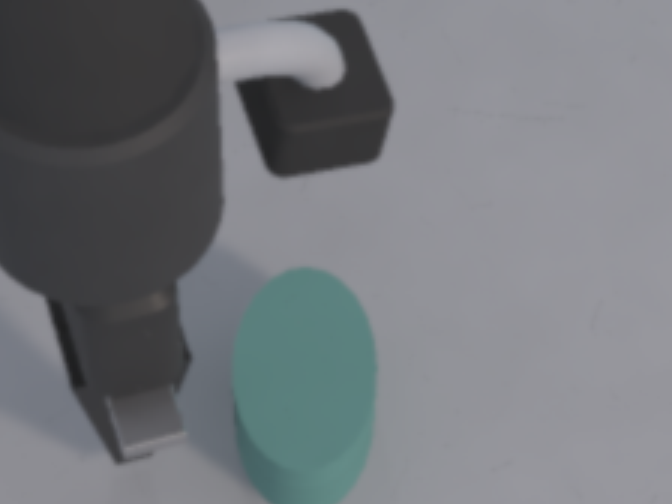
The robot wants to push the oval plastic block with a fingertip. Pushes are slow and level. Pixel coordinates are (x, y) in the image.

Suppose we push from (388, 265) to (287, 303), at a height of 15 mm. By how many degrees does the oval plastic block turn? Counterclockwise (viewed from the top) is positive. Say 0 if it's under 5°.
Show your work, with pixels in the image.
In the image, it goes mostly left.
The center of mass is at (304, 390).
The push's line passes above the center of mass.
Pushing left, above the center of mass, turns it counterclockwise.
Answer: 25
